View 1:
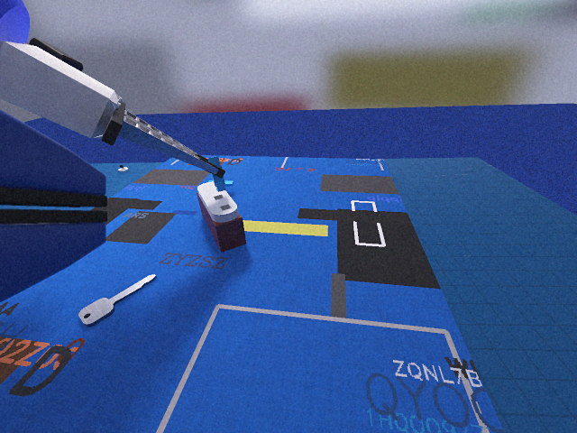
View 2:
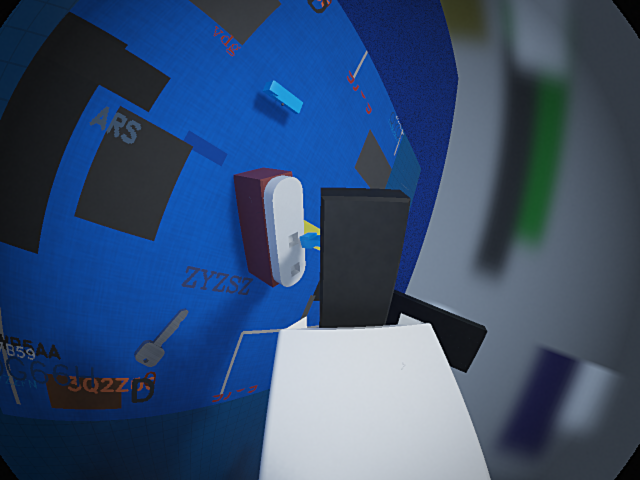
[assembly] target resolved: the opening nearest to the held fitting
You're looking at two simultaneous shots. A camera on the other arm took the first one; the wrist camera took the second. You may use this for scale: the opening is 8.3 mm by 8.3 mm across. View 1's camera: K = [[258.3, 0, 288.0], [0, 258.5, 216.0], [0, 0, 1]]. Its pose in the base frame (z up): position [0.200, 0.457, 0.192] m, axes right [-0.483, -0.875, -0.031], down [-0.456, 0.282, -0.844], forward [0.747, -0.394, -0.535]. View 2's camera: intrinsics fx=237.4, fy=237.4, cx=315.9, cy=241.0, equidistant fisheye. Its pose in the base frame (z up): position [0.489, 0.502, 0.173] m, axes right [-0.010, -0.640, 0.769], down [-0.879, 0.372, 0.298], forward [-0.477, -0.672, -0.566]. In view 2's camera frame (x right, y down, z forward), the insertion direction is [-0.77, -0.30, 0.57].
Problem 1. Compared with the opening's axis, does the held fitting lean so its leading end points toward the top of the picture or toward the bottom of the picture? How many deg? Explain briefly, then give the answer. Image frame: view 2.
Leading end at (304, 240)
10 mm back along its center line: (316, 240)
If it were straight, that would be at (317, 245)
The difference has a component of 4.1 px toward the top of the picture
At about 1.73 px/mm, that's 4.1 / 1.73 = 2.4 mm
Its rear end leans asin(2.4 / 10) = 14° that way, so its leading end points toward the bottom of the picture
Final answer: down, 14°

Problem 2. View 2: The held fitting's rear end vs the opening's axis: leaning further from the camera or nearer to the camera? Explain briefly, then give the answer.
Leading end at (304, 240)
10 mm back along its center line: (316, 240)
If it were straight, that would be at (317, 245)
The difference has a component of 1.8 px nearer to the camera
At about 0.97 px/mm, that's 1.8 / 0.97 = 1.9 mm
Its rear end leans asin(1.9 / 10) = 11° that way, so its leading end points further from the camera
Final answer: nearer

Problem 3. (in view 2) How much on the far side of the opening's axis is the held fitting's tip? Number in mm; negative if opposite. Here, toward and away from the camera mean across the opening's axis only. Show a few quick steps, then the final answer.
View 2: leading end at (304, 240), opening at (293, 239)
View 1: leading end at (221, 190), opening at (218, 197)
Let g be the gap along the axis, d the offset away from view 2's camera, and s the offset downward in view 2
s ≈ -2.3 mm
In view 2 it looks 6.2 mm out along the axis: 0.77 g + 0.64 d + 0.01 s = 6.2
In view 1 it looks 5.5 mm out along the axis: 0.89 g - 0.19 d - 0.4 s = 5.5
Solving: g = 5.7 mm, d = 2.8 mm
Final answer: 2.8
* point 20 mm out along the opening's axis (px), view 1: (214, 177)
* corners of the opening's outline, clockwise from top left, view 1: (213, 196), (221, 194), (224, 197), (215, 200)
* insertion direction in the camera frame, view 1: [0.03, 0.84, 0.53]
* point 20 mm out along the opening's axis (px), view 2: (318, 250)
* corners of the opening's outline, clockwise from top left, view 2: (288, 236), (297, 231), (298, 243), (289, 248)
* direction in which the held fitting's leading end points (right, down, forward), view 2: [-0.73, -0.02, 0.69]
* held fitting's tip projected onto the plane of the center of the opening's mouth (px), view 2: (297, 237)
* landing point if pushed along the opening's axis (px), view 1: (222, 196)

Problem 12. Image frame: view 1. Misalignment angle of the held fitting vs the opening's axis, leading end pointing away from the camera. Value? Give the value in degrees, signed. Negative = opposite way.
-17

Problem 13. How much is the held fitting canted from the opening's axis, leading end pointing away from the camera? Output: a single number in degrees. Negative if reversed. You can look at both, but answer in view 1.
-17
